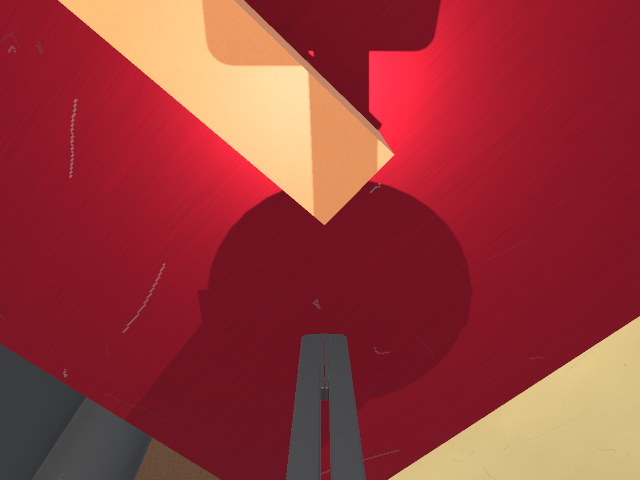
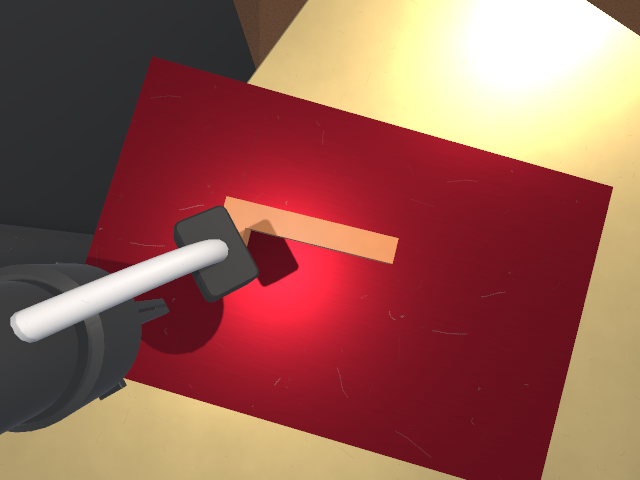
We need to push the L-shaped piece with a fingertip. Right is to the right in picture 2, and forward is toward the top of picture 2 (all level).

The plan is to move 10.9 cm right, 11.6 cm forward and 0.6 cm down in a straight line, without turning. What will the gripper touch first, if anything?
The L-shaped piece
